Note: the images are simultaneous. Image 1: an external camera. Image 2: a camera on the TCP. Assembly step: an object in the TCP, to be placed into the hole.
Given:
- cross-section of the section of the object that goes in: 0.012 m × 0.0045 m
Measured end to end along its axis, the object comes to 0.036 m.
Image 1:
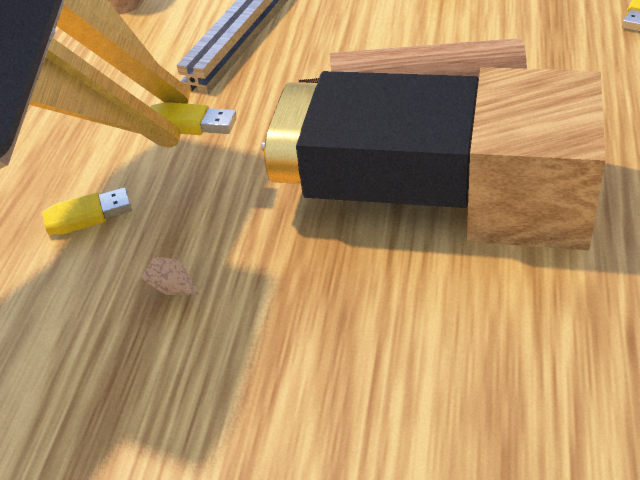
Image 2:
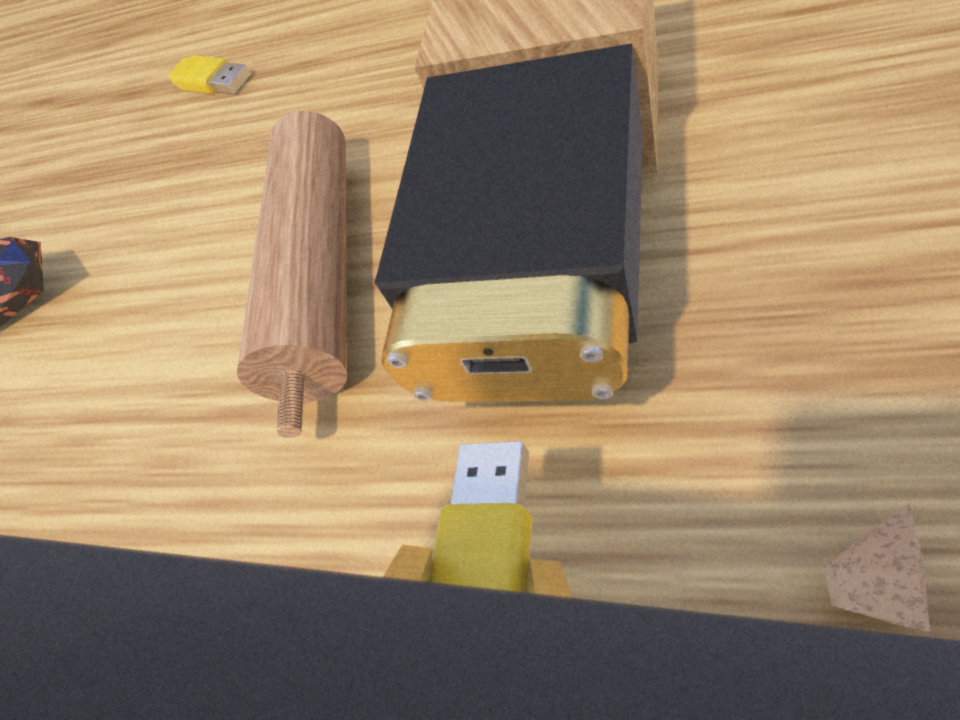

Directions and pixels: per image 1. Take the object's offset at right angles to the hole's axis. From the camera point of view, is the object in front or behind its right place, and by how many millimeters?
In front, 3.6 mm
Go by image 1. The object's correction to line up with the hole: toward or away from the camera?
Away
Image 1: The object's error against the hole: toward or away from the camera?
Toward
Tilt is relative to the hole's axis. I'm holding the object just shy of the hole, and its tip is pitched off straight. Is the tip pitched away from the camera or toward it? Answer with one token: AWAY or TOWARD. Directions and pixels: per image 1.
AWAY
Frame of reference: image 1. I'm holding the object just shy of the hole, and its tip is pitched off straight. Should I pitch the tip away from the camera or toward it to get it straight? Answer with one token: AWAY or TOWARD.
TOWARD
